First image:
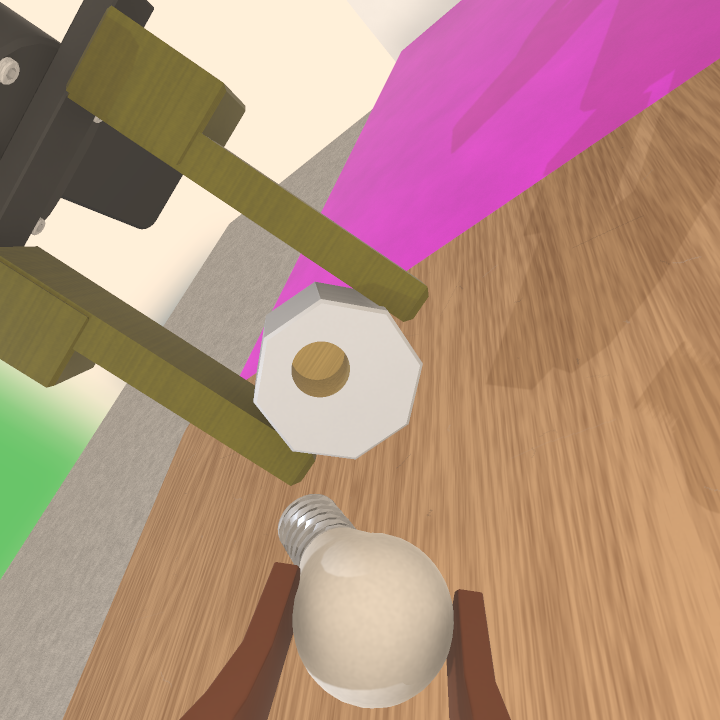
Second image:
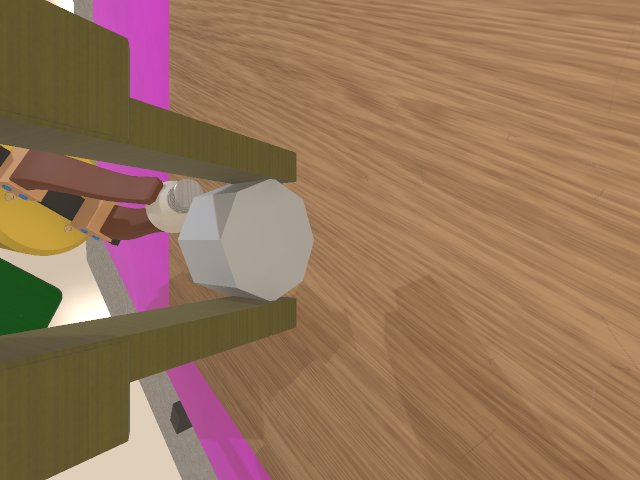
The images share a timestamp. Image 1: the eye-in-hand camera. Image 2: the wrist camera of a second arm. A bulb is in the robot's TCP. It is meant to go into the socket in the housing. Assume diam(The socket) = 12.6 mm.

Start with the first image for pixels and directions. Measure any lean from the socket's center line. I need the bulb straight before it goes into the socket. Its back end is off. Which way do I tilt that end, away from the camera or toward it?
Toward the camera.
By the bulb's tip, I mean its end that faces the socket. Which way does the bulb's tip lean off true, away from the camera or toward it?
Toward
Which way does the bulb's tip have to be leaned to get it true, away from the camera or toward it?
Away
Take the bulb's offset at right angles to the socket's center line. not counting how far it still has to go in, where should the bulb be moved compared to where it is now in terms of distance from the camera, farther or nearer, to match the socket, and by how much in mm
nearer, 19.2 mm
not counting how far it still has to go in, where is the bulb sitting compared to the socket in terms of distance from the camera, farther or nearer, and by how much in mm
farther, 19.2 mm
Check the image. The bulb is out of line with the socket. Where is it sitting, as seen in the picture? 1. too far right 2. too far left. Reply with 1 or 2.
2
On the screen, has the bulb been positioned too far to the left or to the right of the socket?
It has been positioned too far to the left.
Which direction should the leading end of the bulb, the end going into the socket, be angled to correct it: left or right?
right
